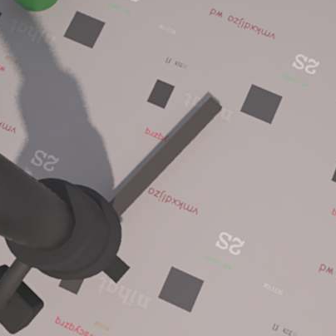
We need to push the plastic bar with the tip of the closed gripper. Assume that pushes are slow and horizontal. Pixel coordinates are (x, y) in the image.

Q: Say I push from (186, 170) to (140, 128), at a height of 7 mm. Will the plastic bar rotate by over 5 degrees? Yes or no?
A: Yes
